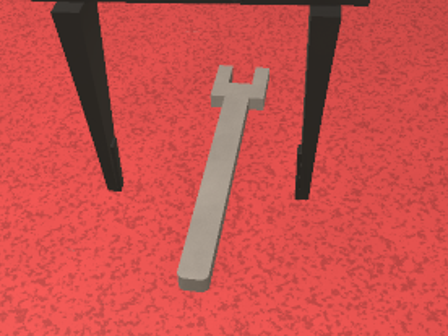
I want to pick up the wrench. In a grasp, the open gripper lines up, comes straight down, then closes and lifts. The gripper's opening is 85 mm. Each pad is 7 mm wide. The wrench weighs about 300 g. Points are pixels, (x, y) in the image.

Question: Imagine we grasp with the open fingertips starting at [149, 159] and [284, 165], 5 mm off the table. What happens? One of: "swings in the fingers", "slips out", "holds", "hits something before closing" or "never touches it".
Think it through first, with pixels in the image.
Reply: Way in: clear.
The fingers overlap it by 5 mm from their tips.
Width at the pads: 17 mm
Once gripped, the pads press on it about 5° from head-on.
Weight: about 300 g
Center of mass: [225, 150], 11 mm horizontally from the middle of where it's gripped
The pads can hold that.
Answer: holds
